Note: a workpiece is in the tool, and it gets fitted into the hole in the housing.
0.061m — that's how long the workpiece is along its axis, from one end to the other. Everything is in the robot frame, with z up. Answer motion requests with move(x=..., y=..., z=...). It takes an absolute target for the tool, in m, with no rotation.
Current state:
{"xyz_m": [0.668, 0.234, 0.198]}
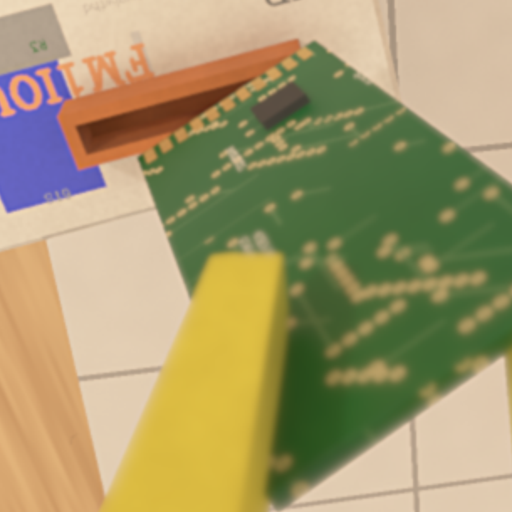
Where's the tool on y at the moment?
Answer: 0.234
